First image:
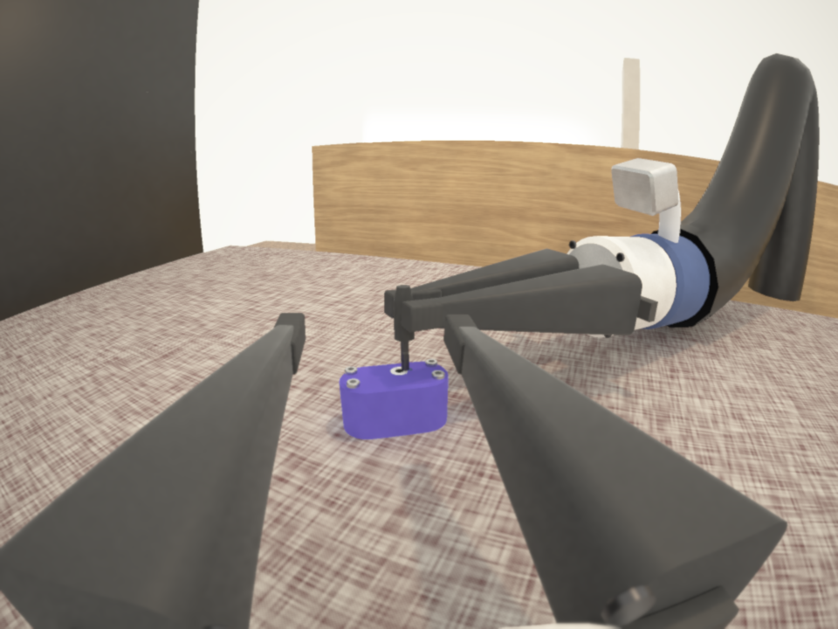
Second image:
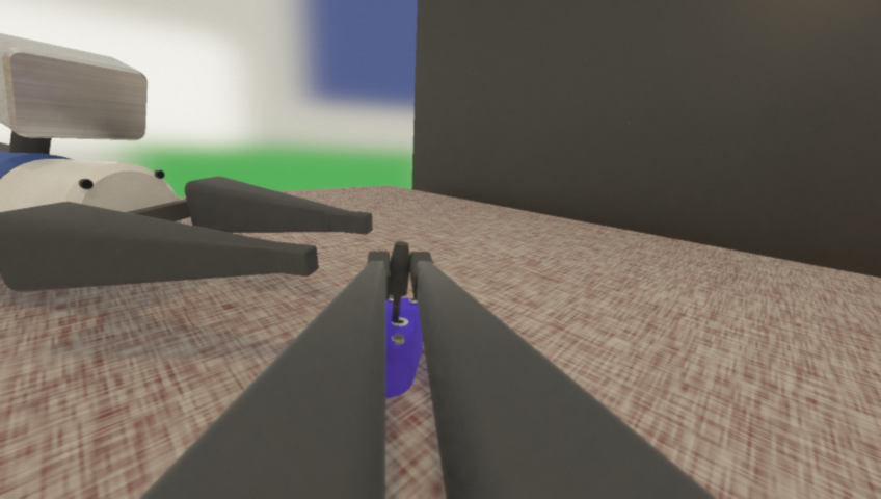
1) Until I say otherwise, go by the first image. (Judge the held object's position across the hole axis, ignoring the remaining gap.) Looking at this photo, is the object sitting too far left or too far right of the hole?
It's sitting too far right.
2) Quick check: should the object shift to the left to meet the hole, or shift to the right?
It should shift to the left.
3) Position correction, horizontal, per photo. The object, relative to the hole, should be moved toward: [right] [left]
Left
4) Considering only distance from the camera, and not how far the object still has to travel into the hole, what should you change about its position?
Move it farther from the camera
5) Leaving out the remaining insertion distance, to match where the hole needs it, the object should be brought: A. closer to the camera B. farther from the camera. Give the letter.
B
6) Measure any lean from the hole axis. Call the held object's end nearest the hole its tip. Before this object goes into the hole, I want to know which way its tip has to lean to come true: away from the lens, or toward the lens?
Away from the lens
